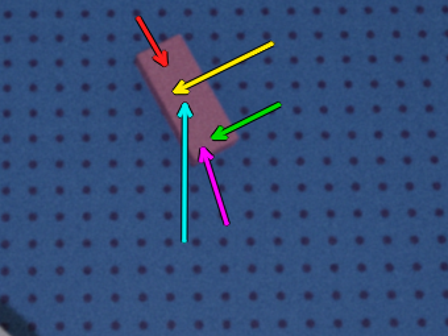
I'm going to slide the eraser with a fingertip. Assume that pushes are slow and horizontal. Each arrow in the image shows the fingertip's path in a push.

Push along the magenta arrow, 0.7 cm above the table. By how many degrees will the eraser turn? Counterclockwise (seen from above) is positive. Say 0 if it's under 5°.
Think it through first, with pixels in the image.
The push goes from (226, 223) to (202, 149).
In the image, it goes mostly up.
The center of mass is at (185, 100).
The push's line passes through the center of mass.
Pushing up, through the center of mass, slides it with almost no turn.
Answer: 0
